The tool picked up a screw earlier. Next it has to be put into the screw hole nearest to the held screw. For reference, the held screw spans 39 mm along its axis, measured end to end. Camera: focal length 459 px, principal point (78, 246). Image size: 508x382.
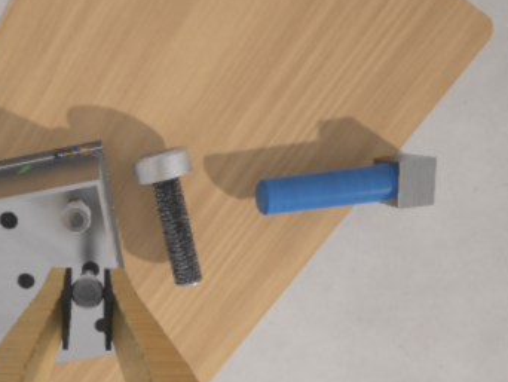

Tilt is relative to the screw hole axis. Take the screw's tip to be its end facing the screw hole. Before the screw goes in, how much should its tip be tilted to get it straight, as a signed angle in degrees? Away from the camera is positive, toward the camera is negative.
-20°
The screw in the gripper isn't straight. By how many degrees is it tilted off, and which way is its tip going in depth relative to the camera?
20°, tip away from the camera
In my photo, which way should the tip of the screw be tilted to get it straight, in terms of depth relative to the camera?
Toward the camera
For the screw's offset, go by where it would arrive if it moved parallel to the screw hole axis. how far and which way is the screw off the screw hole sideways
1.1 mm left
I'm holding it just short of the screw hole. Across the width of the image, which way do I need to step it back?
To the right.
